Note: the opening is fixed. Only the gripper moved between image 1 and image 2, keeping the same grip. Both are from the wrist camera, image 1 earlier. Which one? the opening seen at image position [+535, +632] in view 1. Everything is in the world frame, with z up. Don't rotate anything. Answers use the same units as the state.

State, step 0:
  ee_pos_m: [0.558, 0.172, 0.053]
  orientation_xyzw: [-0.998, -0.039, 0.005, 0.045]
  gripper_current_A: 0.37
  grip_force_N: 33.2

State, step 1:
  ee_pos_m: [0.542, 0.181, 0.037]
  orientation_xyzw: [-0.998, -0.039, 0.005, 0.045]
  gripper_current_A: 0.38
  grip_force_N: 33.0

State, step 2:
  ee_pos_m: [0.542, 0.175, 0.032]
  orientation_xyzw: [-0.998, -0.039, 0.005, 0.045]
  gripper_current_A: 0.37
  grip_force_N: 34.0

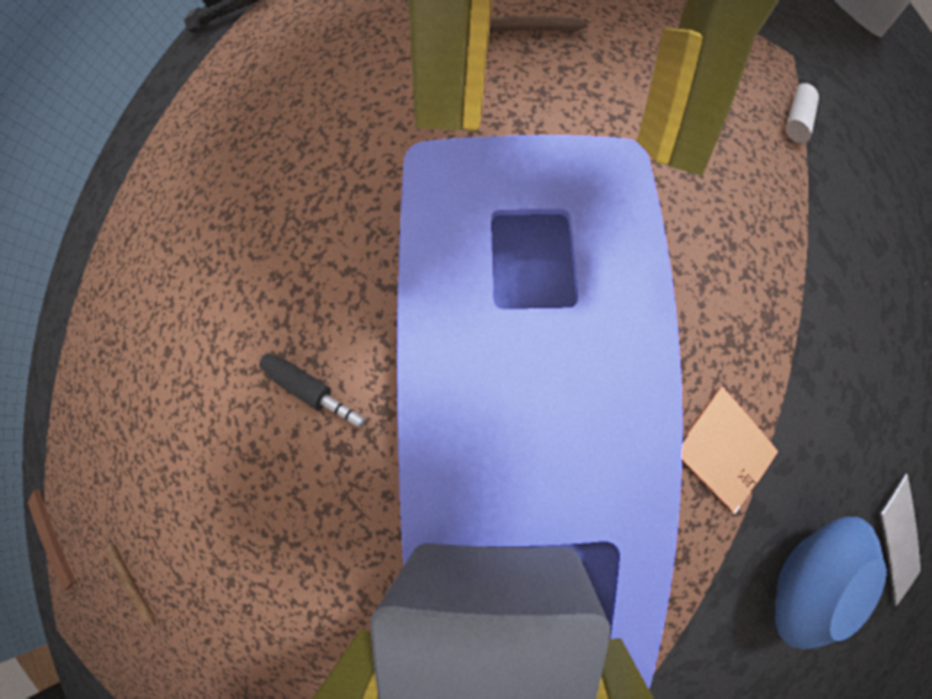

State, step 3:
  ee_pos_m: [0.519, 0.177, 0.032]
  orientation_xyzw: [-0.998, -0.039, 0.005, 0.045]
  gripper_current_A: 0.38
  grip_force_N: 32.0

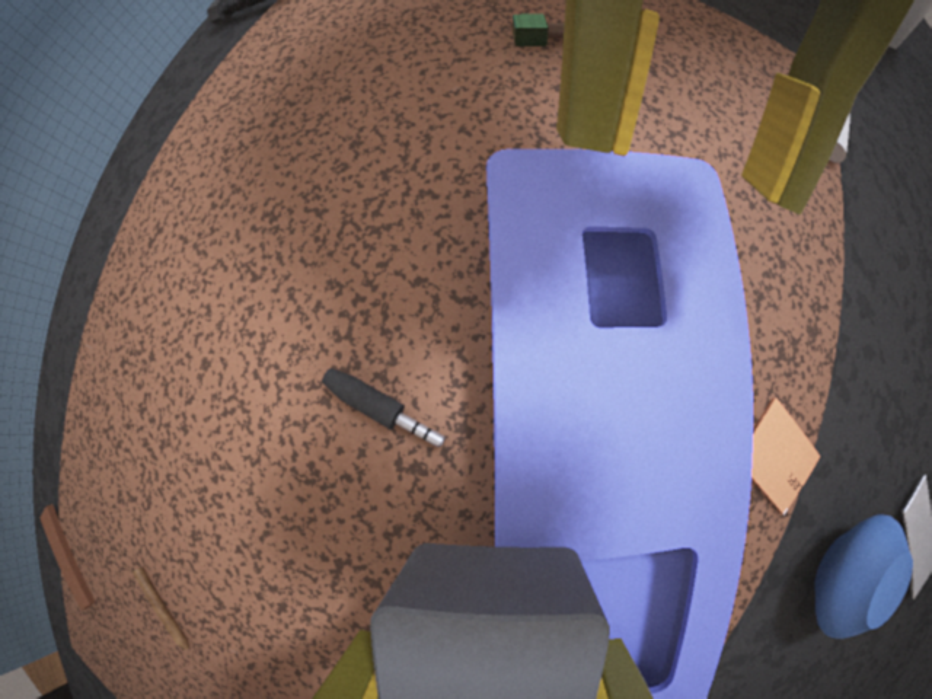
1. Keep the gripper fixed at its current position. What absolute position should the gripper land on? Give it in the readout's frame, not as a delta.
[0.519, 0.177, 0.032]

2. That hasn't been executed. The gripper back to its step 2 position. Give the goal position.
[0.542, 0.175, 0.032]
